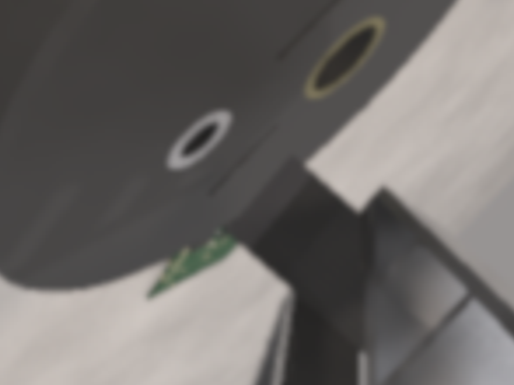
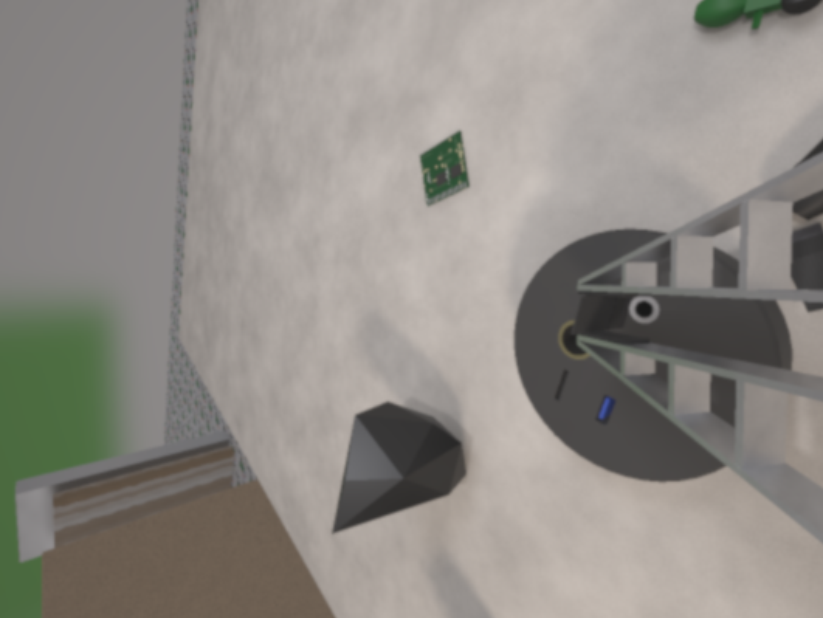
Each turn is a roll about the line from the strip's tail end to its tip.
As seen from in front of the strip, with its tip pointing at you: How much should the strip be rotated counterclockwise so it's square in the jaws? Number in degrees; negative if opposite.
-17
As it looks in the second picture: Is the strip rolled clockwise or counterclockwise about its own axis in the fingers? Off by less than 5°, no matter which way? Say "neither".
clockwise
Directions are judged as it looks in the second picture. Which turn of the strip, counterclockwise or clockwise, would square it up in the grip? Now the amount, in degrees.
17° counterclockwise
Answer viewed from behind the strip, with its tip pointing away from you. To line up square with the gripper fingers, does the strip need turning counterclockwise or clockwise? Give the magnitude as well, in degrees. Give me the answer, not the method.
17° counterclockwise
